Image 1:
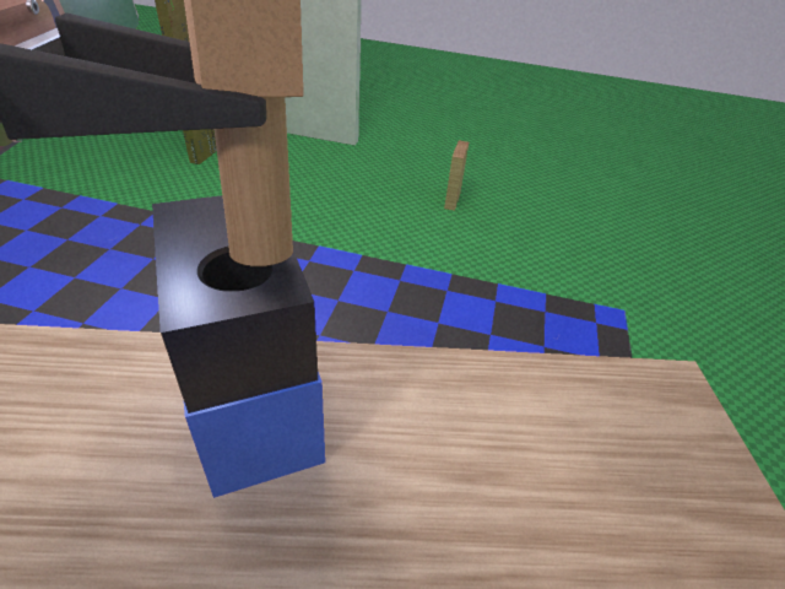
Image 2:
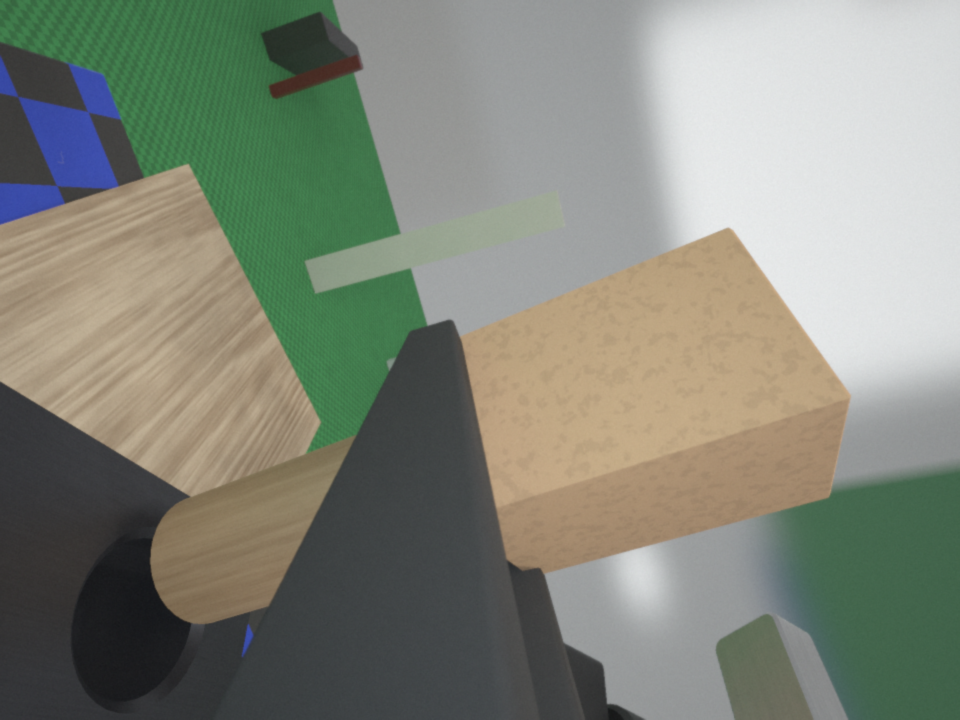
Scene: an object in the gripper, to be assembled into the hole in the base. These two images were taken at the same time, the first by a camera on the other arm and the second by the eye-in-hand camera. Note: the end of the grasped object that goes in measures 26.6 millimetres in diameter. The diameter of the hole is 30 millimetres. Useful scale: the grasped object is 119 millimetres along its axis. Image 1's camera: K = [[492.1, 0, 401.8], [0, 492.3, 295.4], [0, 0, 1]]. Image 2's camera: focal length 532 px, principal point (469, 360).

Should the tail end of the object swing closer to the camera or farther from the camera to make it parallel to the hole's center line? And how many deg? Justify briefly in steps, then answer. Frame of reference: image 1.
If it were straight, the object would be seen about 54° from end-on
It's seen about 64° from end-on
Its tail end leans 64 - 54 = 10° farther from the camera, so its tip points closer to the camera
Final answer: closer, 10°

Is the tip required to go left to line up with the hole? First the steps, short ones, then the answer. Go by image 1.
Tip at (261, 251), hole at (237, 266)
Gap along the axis ≈ 8.0 mm
Pushed straight in, it lands at (263, 266)
Its miss has a component of 26.1 px right
Scale that way ≈ 2.35 px/mm
Offset = 26.1 / 2.35 = 11.1 mm
Final answer: yes

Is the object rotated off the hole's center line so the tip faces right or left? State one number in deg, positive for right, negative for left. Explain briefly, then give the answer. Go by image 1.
Tip at (261, 251)
50 mm back along its center line: (251, 134)
If it were straight, that would be at (247, 141)
The difference has a component of 5.8 px right
At about 2.76 px/mm, that's 5.8 / 2.76 = 2.1 mm
Its tail end leans asin(2.1 / 50) = 2° that way, so its tip points left
Final answer: -2
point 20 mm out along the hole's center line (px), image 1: (230, 228)
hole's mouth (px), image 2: (148, 613)
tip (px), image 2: (205, 557)
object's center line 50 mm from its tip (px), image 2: (406, 489)
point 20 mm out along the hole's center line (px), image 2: (236, 599)
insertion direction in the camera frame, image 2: [-0.96, 0.22, 0.17]
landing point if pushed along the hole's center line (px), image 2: (173, 562)
